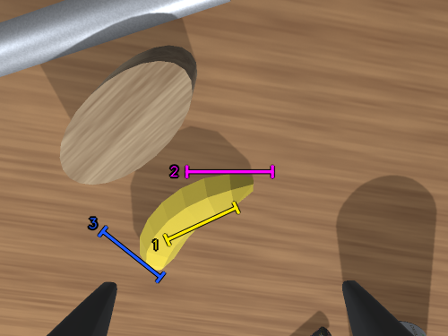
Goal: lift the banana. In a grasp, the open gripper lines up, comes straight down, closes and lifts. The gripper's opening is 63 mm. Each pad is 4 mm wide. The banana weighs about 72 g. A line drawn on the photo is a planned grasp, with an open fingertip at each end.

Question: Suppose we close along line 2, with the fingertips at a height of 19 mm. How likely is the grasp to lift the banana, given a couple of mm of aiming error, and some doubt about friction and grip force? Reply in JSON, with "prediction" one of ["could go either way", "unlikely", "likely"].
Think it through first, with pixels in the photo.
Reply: Open fingertips: [186, 171] and [272, 171]
Way in: clear.
Between the pads: nothing. They close 7 mm to the side of it.
Answer: {"prediction": "unlikely"}
